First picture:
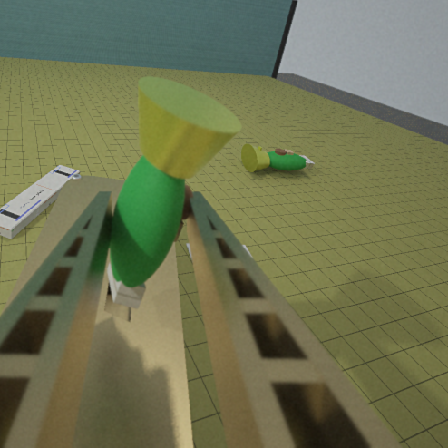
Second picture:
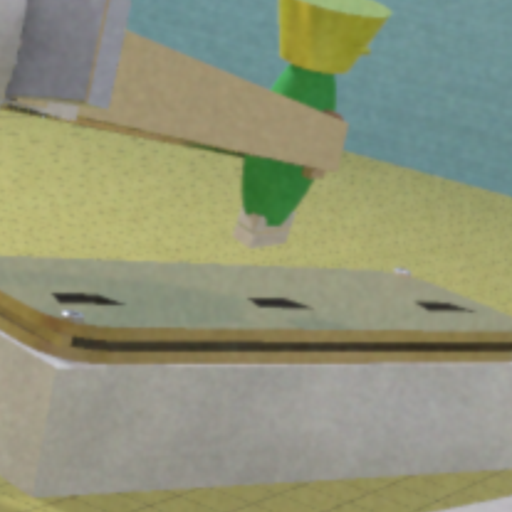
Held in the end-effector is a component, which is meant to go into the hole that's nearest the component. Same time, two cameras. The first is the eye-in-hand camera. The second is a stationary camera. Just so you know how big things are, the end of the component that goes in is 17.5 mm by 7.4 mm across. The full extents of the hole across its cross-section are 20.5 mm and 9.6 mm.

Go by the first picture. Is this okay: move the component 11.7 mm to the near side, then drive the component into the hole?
No. That move goes the wrong way. Swing the component's back end 8° left, pivoting on its tip. Roll it 17° clockwise, as seen from its back end. Move the component 11.7 mm to the far side. Then push it straight in.
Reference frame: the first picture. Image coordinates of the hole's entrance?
[119, 296]
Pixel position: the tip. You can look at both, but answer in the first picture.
[120, 286]
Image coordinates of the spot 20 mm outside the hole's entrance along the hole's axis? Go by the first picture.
[125, 253]
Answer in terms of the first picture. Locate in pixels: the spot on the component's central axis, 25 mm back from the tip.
[142, 225]
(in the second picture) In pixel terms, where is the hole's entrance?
[277, 303]
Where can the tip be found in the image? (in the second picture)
[256, 240]
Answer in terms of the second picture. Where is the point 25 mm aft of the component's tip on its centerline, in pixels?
[285, 152]
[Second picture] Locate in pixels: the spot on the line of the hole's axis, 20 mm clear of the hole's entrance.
[292, 231]
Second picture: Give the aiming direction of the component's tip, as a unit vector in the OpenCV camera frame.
[-0.28, 0.89, 0.37]
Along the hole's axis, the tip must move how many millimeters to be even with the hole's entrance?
16.9 mm
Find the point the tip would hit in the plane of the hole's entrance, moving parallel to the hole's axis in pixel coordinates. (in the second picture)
[243, 301]
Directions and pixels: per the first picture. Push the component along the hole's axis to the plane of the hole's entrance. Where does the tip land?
[114, 324]
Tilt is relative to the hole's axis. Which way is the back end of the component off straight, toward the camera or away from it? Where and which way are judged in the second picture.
Toward the camera, by 6°.
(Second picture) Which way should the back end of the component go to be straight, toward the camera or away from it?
Away from the camera, by 6°.
